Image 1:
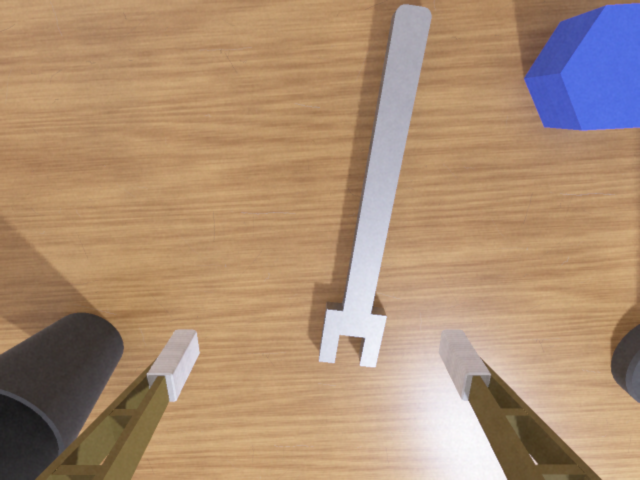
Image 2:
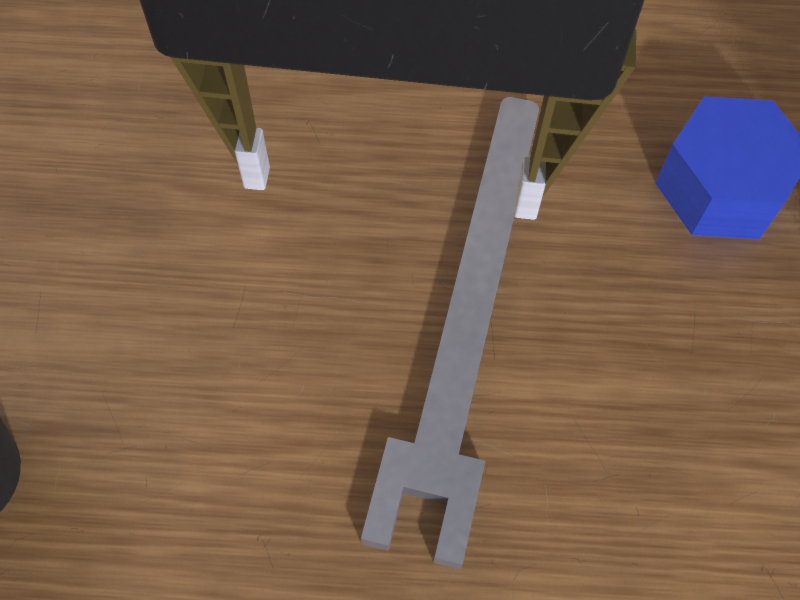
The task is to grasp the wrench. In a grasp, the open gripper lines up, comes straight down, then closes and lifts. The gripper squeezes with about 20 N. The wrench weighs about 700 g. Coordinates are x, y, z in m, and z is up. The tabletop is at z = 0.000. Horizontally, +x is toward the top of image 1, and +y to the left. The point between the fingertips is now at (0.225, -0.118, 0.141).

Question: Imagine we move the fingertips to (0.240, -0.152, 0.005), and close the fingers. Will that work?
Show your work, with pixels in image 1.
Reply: Open fingertips: (297, 214) and (429, 215)
Their height above the table: 0.005 m
Way in: clear.
The fingers overlap it by 0.008 m from their tips.
Width at the pads: 0.023 m
Once gripped, the pads press on it about 5° from head-on.
Weight: about 700 g
Center of mass: (371, 229), 0.011 m horizontally from the middle of where it's gripped
The pads can hold that.
Answer: Yes.
